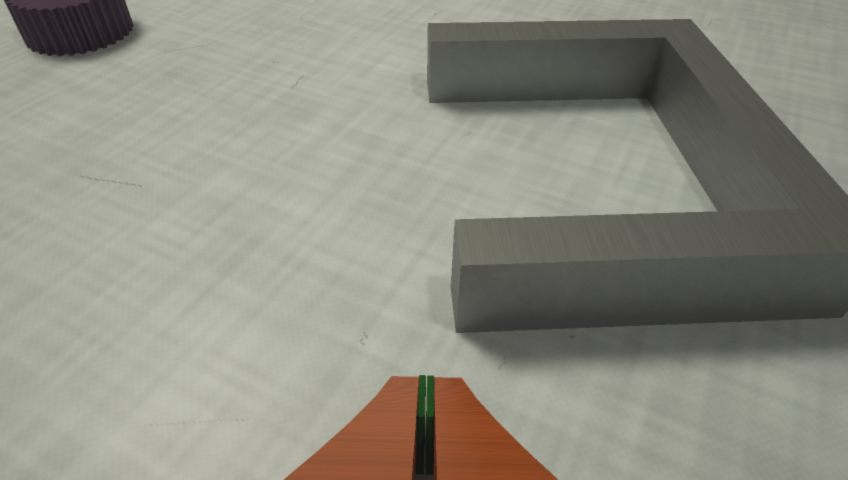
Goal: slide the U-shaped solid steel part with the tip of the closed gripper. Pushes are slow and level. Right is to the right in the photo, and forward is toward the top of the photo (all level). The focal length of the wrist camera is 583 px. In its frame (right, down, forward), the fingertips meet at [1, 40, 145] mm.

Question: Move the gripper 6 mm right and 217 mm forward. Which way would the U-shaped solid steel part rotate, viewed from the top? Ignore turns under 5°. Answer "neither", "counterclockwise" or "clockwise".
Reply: clockwise

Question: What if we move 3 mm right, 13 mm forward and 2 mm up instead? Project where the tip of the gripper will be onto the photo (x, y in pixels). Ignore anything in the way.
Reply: [438, 353]
